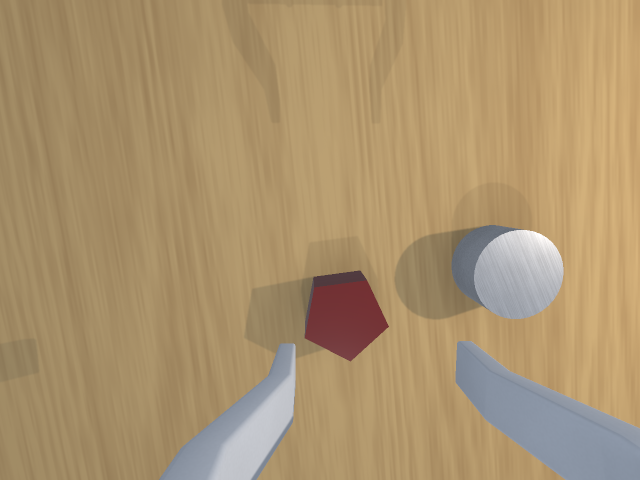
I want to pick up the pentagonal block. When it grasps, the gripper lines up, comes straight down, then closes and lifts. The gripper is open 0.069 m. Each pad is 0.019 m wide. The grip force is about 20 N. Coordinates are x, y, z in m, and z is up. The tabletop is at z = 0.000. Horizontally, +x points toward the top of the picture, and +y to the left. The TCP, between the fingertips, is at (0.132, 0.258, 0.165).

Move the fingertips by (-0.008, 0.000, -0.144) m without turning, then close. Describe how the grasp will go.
It's held firmly, and lifts cleanly.

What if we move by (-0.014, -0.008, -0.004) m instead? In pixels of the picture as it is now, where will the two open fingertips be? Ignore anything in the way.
(314, 391) and (469, 389)

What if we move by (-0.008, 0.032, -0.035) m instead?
(236, 350) and (369, 349)

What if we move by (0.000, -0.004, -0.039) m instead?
(305, 331) and (434, 329)
